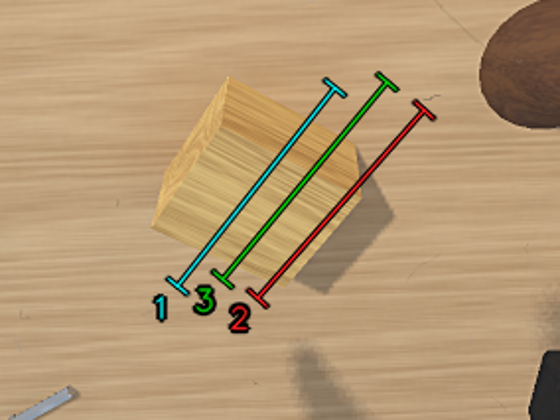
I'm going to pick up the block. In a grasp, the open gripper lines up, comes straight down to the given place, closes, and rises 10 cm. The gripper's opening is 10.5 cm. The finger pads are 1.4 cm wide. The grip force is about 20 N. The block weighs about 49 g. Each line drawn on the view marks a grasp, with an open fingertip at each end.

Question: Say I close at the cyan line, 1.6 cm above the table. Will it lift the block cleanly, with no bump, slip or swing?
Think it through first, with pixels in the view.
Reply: Open fingertips: [177, 286] and [334, 87]
Way in: clear.
The fingers overlap it by 1.6 cm from their tips.
Width at the pads: 4.7 cm
Once gripped, the pads press on it head-on.
Weight: about 49 g
Center of mass: [257, 184], 0.0 cm horizontally from the middle of where it's gripped
The pads can hold that.
Answer: Yes.
